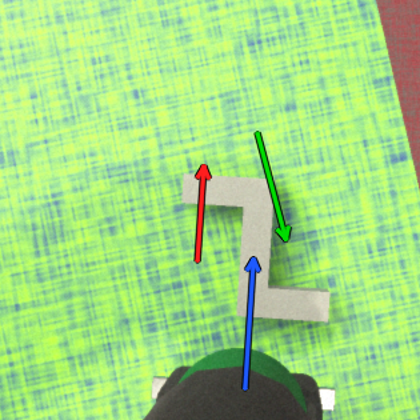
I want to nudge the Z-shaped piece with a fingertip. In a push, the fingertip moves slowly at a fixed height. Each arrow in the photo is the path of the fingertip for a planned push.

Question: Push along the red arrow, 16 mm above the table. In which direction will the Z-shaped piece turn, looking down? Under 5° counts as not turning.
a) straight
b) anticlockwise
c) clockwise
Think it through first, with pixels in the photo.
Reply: The push goes from [197, 260] to [203, 166].
In the photo, it goes mostly up.
The center of mass is at [256, 246].
The push's line passes left of the center of mass.
Pushing up, left of the center of mass, turns it clockwise.
Answer: c
